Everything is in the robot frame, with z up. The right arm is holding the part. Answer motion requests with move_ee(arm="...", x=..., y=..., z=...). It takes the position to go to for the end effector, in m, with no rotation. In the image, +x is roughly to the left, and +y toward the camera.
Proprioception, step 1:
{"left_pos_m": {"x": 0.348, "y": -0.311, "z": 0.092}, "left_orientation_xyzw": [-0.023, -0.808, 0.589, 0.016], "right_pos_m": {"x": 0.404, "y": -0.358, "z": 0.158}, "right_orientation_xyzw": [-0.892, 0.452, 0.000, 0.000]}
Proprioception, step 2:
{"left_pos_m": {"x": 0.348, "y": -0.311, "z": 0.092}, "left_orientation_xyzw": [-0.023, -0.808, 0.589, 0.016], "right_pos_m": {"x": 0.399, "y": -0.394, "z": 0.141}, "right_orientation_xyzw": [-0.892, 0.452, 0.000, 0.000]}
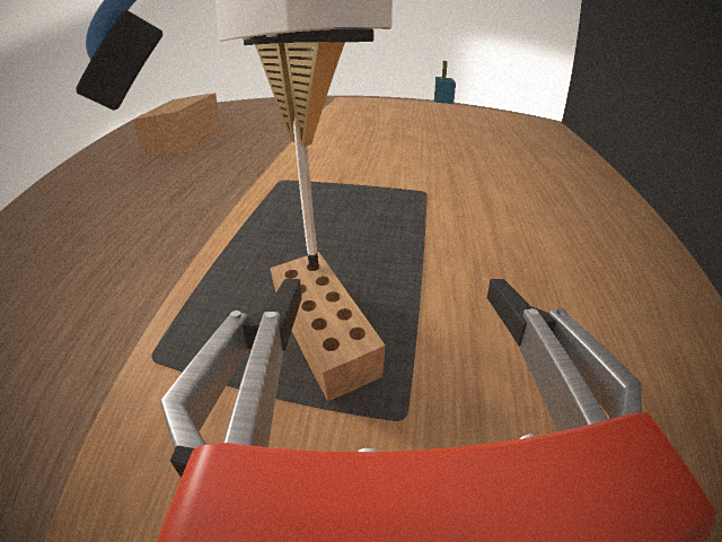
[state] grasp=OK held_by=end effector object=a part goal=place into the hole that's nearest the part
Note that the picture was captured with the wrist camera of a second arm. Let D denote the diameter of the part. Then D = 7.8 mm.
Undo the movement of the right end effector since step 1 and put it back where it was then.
move_ee(arm="right", x=0.404, y=-0.358, z=0.158)
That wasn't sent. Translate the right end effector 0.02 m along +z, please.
move_ee(arm="right", x=0.399, y=-0.394, z=0.161)
